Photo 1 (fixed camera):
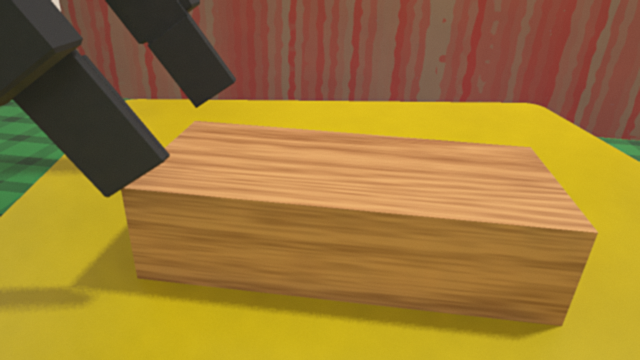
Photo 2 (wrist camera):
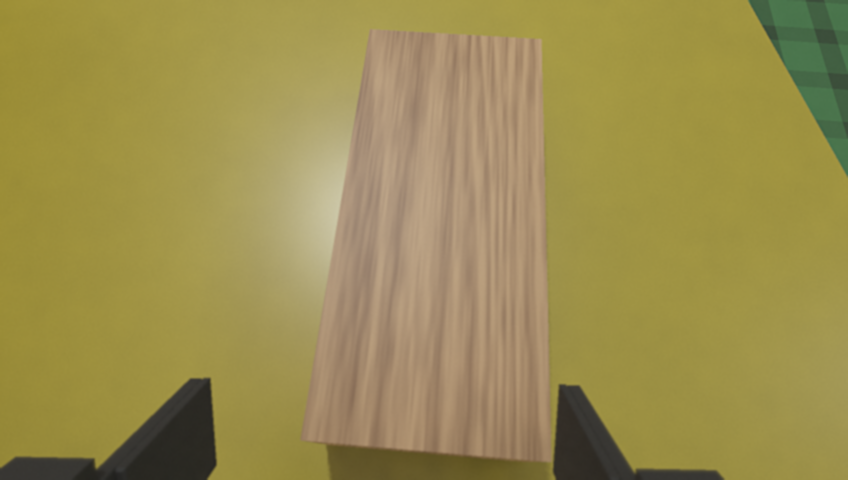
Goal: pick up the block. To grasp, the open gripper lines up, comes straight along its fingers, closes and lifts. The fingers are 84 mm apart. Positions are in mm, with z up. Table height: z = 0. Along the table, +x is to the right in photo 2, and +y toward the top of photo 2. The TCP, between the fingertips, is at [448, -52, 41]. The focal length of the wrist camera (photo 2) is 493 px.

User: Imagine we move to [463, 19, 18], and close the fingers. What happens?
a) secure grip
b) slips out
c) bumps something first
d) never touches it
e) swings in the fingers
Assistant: a

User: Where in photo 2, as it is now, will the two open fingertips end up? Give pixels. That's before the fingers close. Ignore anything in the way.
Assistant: [319, 209] and [559, 212]

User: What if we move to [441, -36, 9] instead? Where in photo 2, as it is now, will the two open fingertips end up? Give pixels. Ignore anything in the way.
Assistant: [242, 374] and [504, 379]

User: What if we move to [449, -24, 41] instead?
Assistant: [237, 310] and [548, 316]

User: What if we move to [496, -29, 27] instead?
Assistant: [413, 341] and [701, 346]

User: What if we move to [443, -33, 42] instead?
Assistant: [208, 342] and [528, 348]

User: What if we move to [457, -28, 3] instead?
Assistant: [299, 352] and [546, 356]
